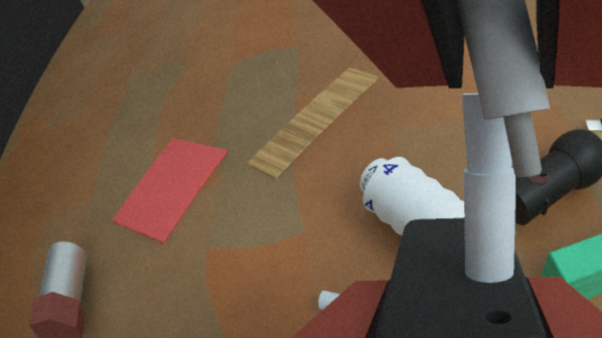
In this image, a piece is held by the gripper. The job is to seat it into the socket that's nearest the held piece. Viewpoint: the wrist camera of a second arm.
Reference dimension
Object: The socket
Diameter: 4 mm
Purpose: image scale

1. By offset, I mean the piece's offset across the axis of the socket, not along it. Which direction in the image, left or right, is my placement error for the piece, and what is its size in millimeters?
Right, 3.8 mm

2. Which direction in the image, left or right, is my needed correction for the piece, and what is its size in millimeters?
Left, 3.8 mm

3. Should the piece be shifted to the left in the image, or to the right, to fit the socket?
It should be shifted to the left.

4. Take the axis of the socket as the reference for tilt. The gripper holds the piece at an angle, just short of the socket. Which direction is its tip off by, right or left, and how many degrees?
Right, 10.8 degrees

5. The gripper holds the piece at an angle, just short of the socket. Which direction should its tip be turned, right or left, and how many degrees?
Left, 10.8 degrees

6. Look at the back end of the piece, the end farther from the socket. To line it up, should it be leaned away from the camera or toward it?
Toward it

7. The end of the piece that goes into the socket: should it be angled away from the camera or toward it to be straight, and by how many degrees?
Away from the camera, 5.4°
